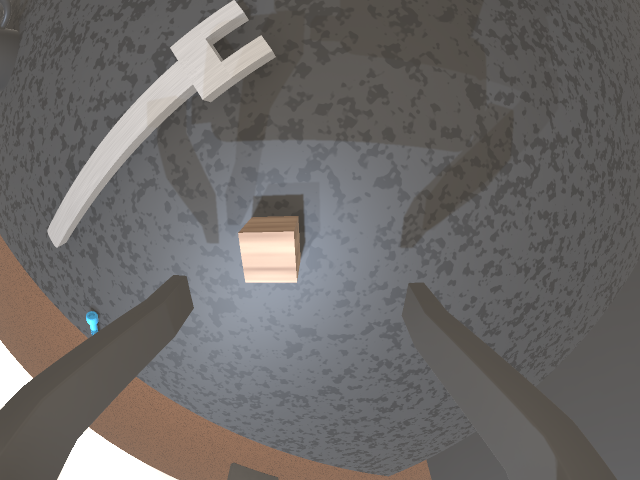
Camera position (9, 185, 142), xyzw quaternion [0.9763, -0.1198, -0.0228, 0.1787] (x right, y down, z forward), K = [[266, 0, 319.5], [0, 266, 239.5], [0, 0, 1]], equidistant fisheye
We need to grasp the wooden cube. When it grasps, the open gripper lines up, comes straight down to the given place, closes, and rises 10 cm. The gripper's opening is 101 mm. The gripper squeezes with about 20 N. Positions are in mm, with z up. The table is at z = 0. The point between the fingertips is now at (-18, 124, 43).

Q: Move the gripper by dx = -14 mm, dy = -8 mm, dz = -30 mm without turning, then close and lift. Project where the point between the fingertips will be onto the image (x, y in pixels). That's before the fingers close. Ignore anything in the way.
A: (278, 286)

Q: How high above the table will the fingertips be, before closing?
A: 13 mm

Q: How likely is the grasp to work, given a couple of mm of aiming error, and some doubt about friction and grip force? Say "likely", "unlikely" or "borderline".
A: borderline
